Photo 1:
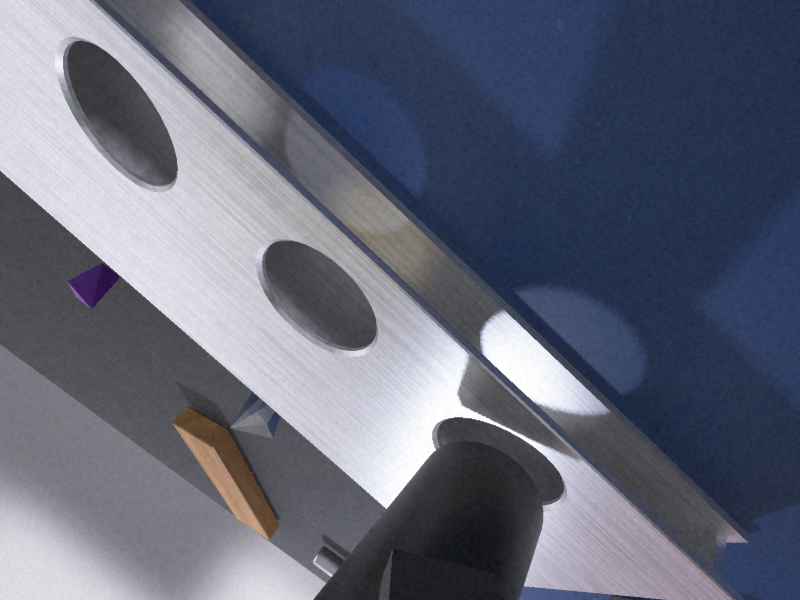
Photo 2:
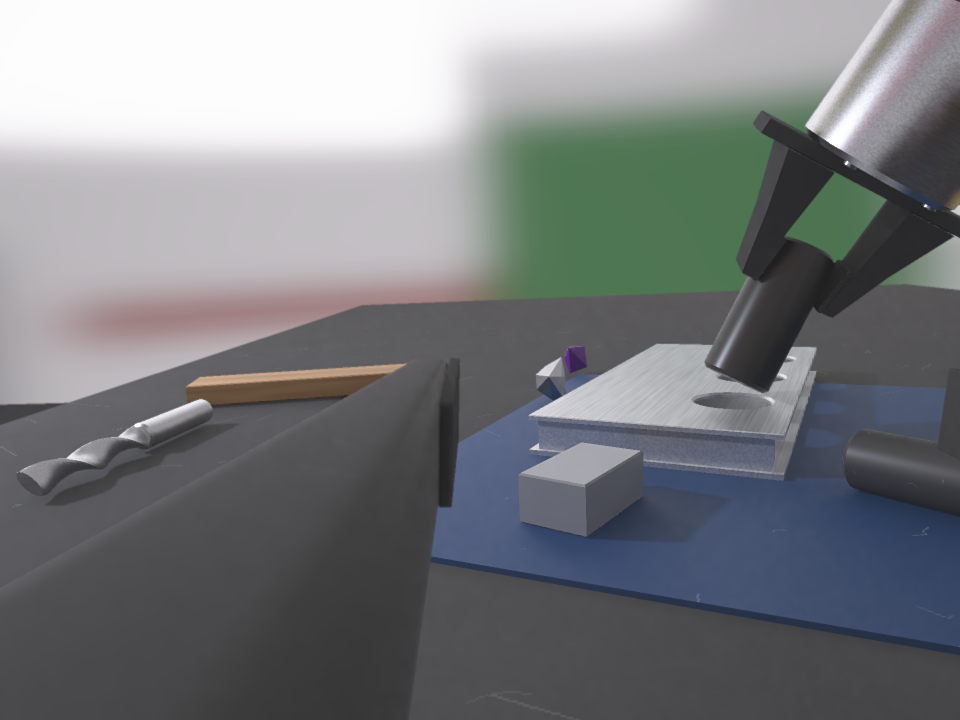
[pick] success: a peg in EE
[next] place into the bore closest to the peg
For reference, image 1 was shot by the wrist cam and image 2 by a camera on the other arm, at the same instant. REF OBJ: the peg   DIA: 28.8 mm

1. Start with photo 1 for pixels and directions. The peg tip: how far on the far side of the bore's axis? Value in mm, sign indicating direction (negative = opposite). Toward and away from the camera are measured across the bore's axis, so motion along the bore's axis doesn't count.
-0.7
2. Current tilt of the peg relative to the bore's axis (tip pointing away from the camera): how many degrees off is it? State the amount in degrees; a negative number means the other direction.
+28.1
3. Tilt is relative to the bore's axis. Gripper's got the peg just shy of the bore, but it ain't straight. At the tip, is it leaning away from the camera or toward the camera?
Away
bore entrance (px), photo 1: (495, 466)
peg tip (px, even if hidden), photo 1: (480, 496)
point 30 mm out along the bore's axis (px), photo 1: (437, 588)
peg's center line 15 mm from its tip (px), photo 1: (457, 538)
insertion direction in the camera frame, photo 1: [0.50, -0.62, 0.60]
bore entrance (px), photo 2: (732, 400)
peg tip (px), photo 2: (734, 379)
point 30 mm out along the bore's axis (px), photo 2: (733, 331)
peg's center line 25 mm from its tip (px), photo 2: (761, 327)
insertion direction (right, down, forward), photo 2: [0.04, 0.99, 0.16]
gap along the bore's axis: 8.9 mm
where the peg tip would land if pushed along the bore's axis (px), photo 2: (733, 400)
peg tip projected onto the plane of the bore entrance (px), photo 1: (495, 464)
